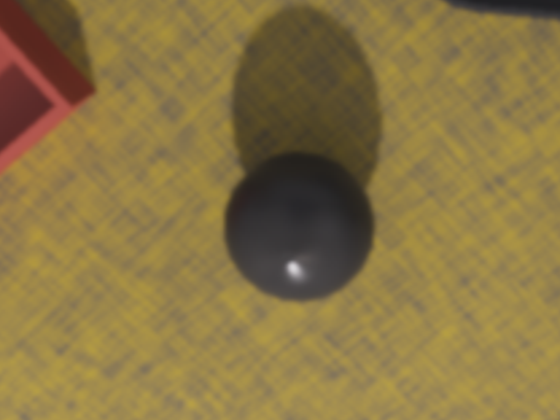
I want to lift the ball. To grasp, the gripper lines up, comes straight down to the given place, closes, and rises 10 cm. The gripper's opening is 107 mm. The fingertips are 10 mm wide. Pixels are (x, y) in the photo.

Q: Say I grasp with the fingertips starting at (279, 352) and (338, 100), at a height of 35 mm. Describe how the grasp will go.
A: It's held firmly, and lifts cleanly.
